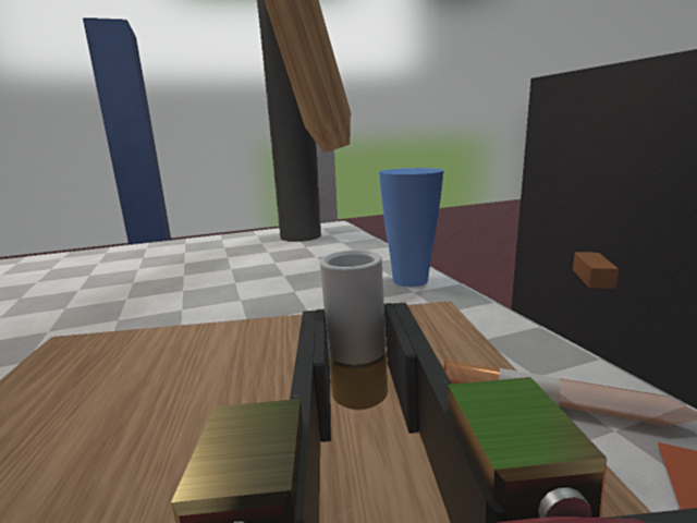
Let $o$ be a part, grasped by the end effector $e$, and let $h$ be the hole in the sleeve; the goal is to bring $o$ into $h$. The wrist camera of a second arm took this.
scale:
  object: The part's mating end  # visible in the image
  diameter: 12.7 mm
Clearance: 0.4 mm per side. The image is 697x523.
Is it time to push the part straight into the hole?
No. Swing the part's back end 13° right, pivoting on its tip. Move the part 1.7 mm right and 4.2 mm toward the camera. Then guide it straight in.
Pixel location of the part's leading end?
(336, 148)
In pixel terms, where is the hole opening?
(350, 258)
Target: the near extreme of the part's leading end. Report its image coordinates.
(336, 149)
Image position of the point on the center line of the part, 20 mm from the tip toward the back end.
(313, 70)
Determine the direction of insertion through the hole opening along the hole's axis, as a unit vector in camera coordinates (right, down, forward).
[0.07, 0.95, 0.30]
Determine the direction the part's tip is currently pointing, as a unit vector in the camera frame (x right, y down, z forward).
[0.29, 0.90, 0.31]
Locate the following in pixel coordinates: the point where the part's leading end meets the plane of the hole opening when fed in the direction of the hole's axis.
(344, 254)
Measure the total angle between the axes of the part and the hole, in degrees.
13
